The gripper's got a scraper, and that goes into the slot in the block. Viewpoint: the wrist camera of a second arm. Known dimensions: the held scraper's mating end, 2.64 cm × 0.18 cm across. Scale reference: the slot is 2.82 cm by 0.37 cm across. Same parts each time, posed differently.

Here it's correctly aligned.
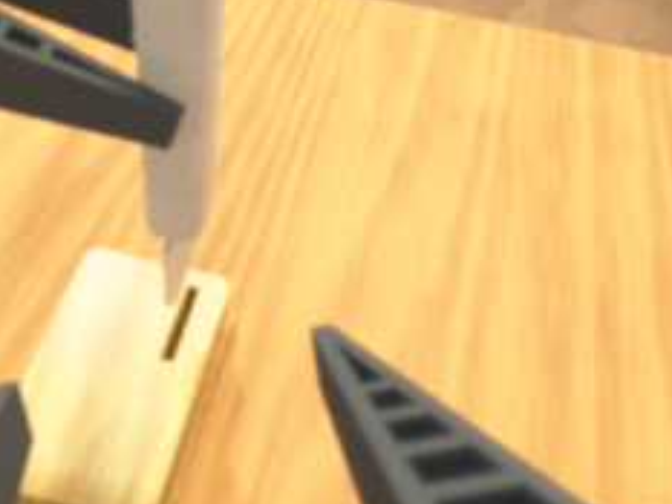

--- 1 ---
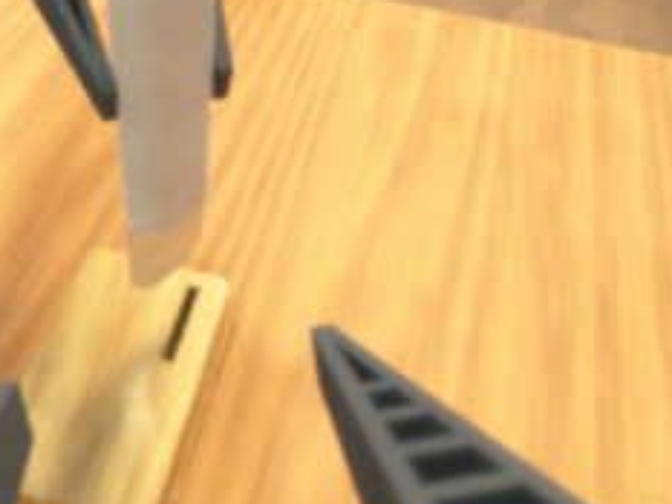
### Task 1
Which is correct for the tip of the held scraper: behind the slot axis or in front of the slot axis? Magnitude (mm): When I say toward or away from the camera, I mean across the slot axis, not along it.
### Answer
behind, 6.5 mm

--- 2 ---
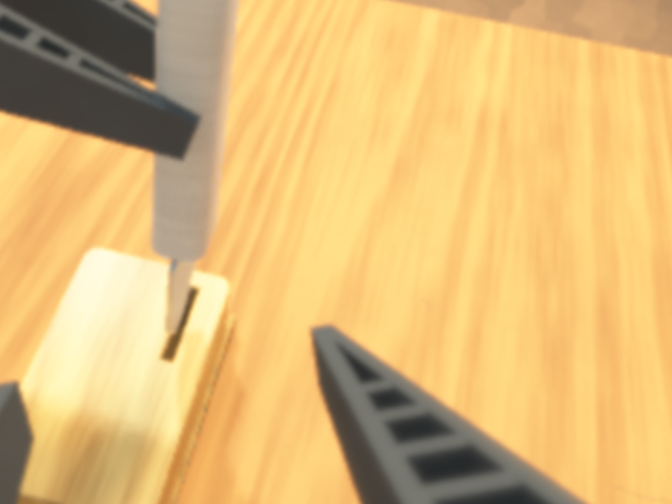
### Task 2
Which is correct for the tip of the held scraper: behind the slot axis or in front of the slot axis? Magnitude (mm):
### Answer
in front, 4.3 mm
